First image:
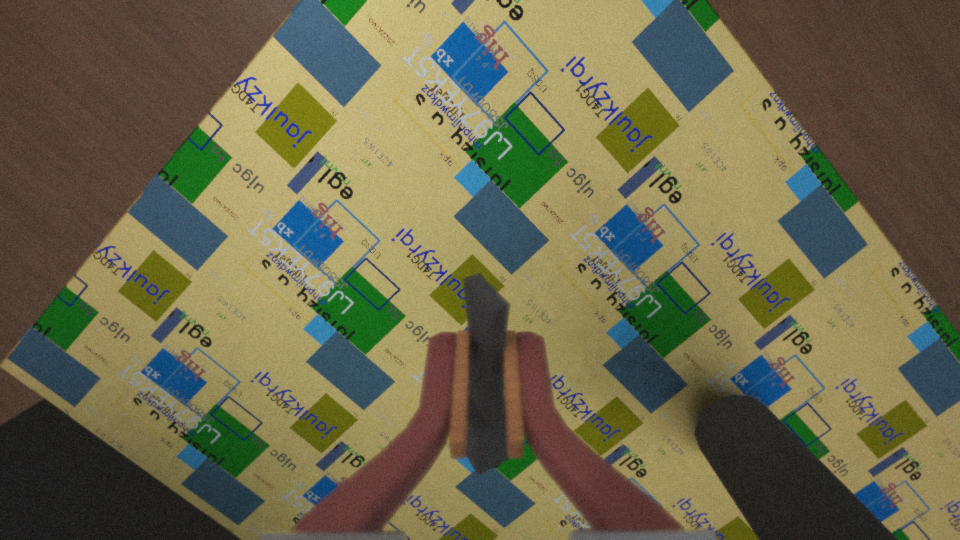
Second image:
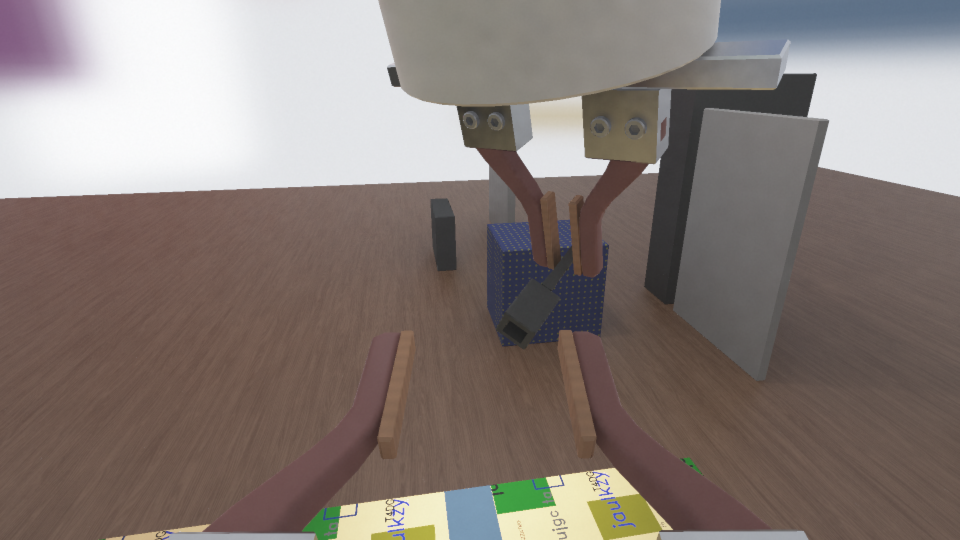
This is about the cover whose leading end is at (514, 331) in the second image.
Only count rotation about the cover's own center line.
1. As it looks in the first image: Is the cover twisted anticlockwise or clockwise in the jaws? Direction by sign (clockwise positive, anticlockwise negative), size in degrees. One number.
-30
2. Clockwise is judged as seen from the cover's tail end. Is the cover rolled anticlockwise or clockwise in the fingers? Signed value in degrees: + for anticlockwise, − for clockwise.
30
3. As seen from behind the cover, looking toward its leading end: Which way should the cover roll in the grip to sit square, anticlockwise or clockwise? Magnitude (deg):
Clockwise, 30 deg
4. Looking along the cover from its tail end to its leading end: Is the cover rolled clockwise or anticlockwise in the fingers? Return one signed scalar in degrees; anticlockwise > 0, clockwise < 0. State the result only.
30
